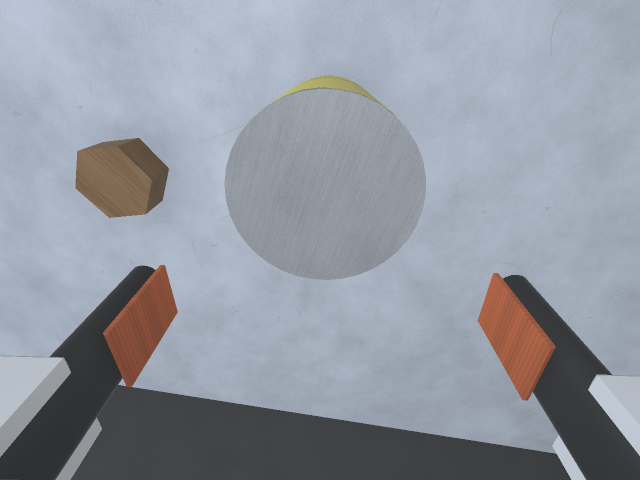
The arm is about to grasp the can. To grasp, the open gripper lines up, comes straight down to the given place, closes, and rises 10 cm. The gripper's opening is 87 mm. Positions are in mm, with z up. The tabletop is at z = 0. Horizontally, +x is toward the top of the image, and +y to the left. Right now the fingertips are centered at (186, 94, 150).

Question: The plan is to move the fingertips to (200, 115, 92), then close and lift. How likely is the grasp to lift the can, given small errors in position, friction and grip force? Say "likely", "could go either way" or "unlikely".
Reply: unlikely

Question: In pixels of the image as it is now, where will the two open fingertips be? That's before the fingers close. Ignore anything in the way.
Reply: (175, 174) and (383, 178)
